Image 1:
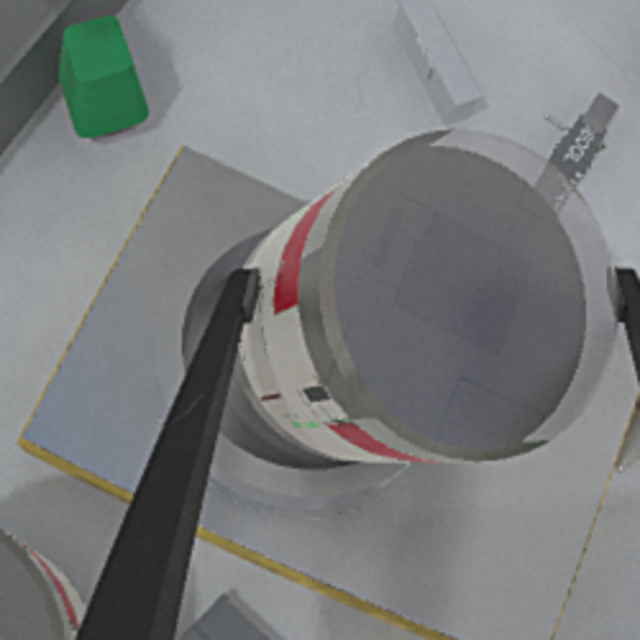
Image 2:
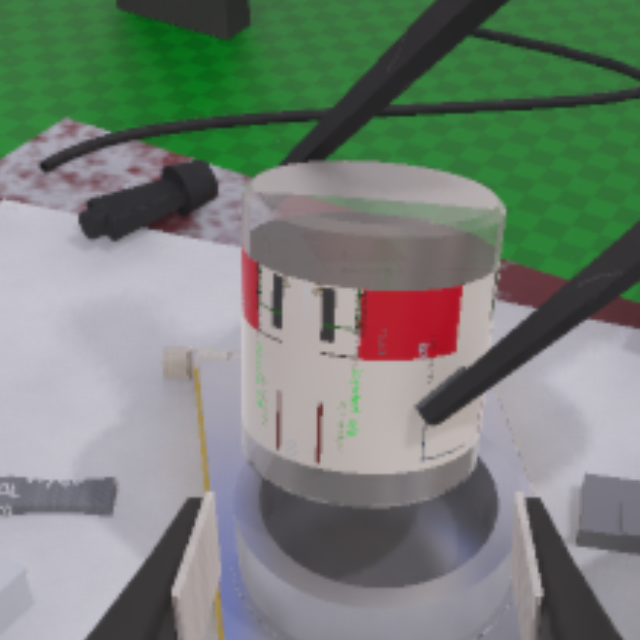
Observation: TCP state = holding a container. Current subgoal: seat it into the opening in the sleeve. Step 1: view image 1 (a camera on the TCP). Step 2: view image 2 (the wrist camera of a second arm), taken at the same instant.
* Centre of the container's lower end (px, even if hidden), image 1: (351, 332)
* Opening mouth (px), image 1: (310, 342)
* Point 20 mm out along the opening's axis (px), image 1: (318, 316)
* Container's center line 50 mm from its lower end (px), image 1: (442, 303)
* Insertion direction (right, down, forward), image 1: [-0.23, 0.35, 0.91]
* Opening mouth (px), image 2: (379, 495)
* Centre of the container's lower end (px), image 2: (360, 452)
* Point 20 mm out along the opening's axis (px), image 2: (382, 439)
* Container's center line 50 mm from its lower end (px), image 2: (371, 264)
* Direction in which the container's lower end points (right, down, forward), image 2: [-0.07, 0.87, 0.49]
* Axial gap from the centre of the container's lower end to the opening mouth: 8.2 mm
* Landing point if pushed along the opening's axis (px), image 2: (359, 475)
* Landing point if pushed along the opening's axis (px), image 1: (346, 342)

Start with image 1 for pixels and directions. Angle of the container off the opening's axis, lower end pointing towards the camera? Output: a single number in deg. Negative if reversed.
-5.8

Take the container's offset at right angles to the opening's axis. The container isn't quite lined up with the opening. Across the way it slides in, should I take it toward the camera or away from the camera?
toward

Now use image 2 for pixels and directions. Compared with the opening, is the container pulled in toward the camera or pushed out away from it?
Pushed out
